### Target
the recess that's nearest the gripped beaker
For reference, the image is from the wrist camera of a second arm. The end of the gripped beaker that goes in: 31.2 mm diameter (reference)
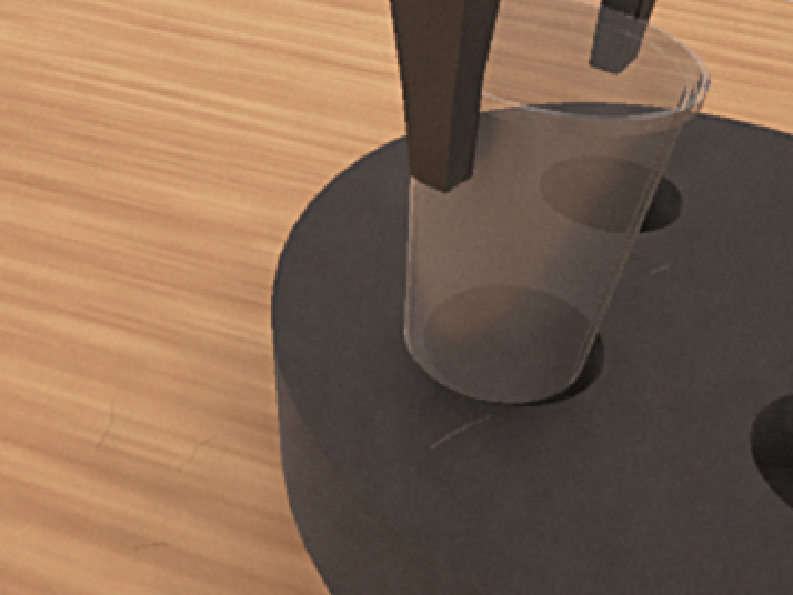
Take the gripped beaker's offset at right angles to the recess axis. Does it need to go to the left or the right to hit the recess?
right

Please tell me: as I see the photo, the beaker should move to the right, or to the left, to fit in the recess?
To the right

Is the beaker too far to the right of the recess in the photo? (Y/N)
N

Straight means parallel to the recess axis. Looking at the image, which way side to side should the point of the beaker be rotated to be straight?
Right

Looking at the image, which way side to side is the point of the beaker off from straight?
Left

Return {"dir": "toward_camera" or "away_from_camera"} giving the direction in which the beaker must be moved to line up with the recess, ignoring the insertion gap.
{"dir": "away_from_camera"}

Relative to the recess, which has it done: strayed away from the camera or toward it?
toward
